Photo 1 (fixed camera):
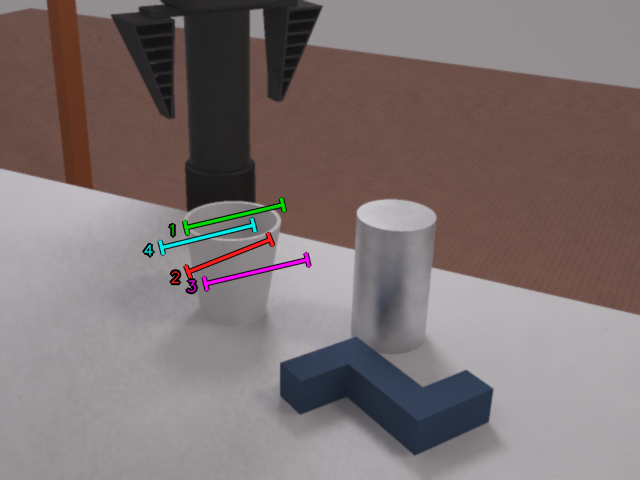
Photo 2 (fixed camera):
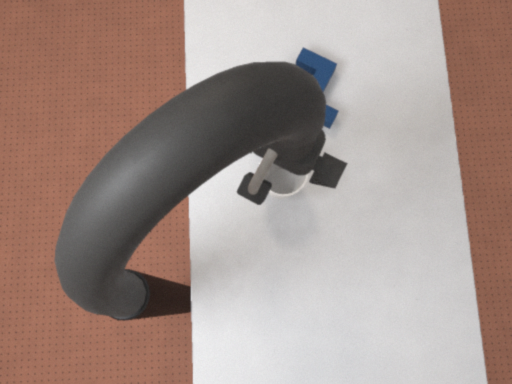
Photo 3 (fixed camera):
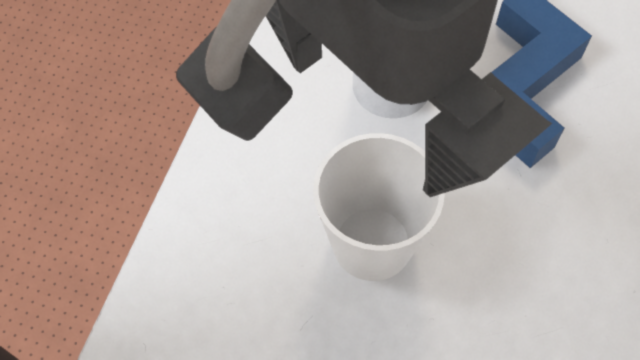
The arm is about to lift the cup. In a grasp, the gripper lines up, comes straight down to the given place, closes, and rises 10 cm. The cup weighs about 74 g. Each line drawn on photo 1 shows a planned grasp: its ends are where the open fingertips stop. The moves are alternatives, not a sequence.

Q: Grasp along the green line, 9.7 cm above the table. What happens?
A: The fingers miss it, and close on air.

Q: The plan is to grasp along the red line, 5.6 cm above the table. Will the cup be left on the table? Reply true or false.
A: false
